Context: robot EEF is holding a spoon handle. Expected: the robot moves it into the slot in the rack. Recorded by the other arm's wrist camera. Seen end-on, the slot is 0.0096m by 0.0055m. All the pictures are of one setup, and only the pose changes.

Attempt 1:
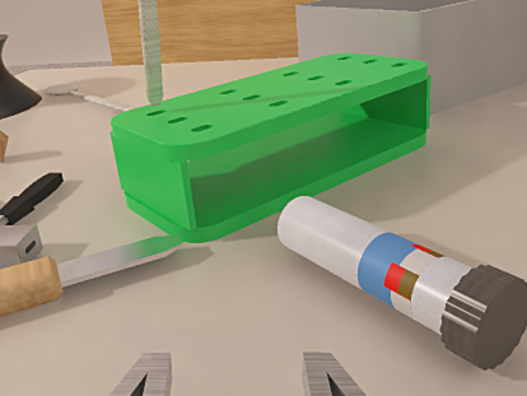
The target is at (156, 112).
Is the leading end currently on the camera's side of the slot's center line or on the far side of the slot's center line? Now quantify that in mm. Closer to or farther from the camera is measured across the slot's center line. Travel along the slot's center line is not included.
0.0 mm
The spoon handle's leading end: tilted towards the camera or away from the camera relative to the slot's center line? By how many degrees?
Away, 6 degrees
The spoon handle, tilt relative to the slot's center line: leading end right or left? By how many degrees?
Left, 5 degrees

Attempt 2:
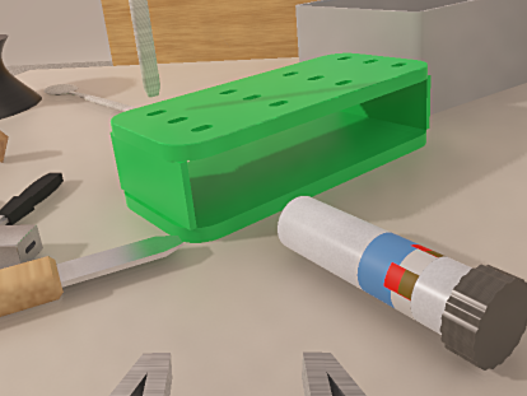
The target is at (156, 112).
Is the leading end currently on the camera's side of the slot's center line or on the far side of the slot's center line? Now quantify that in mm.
0.0 mm
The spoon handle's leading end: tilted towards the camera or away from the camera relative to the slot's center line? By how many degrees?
0 degrees
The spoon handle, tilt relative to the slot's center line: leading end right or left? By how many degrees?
0 degrees

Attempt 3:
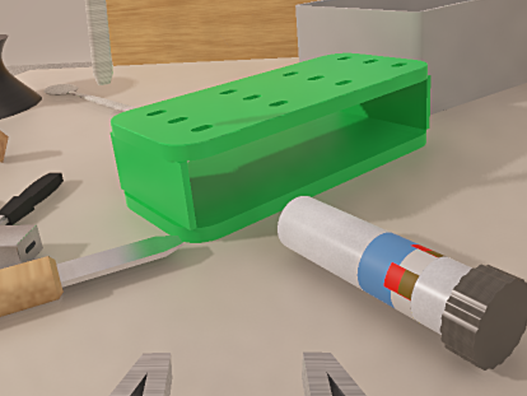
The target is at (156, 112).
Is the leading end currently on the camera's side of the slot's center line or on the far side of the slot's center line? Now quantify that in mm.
Camera's side, 26.2 mm
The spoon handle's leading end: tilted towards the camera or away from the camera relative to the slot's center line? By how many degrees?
Towards, 3 degrees
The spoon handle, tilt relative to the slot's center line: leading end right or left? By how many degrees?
Left, 5 degrees

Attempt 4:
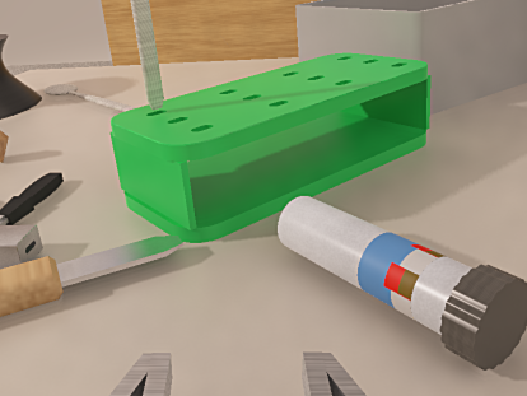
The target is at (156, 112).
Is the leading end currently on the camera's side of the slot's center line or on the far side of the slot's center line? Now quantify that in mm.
Far side, 0.1 mm
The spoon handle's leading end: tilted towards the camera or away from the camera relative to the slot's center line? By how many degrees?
0 degrees
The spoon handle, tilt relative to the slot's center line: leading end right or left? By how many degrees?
0 degrees
